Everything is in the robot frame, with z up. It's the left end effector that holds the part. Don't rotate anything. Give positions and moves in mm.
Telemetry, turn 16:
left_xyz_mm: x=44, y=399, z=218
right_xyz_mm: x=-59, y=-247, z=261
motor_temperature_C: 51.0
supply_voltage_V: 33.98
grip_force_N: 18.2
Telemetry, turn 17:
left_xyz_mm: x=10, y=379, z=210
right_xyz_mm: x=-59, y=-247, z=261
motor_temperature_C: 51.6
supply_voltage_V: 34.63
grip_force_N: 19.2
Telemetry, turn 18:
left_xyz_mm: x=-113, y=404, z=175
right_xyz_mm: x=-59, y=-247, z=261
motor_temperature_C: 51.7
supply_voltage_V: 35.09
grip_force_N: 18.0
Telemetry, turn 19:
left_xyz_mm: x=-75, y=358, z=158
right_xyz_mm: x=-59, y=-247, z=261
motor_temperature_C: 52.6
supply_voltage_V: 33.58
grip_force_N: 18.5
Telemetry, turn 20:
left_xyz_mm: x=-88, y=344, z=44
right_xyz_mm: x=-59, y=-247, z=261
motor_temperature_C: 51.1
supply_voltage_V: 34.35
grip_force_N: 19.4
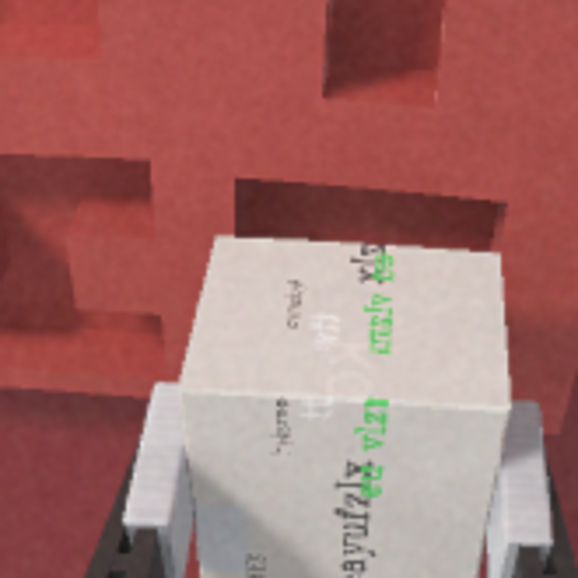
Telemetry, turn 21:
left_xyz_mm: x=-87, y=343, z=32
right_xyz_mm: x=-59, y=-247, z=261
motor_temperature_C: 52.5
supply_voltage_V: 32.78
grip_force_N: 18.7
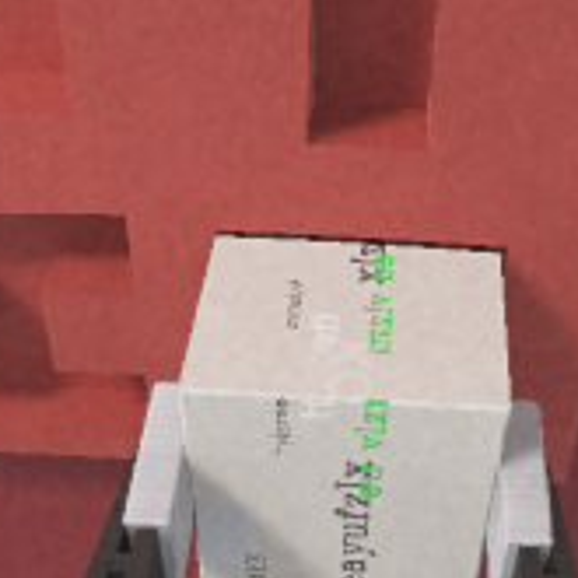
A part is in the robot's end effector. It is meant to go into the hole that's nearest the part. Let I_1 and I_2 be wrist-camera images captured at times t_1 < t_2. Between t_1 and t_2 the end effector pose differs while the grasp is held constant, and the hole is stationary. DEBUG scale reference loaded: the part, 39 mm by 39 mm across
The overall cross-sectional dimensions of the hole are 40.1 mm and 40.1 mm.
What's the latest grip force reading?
18.7 N
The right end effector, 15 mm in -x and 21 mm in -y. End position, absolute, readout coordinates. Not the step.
x=-74, y=-268, z=261
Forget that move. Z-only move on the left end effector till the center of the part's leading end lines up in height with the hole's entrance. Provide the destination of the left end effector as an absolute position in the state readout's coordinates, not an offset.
x=-87, y=343, z=32
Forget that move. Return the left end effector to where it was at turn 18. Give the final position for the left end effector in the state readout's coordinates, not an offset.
x=-113, y=404, z=175
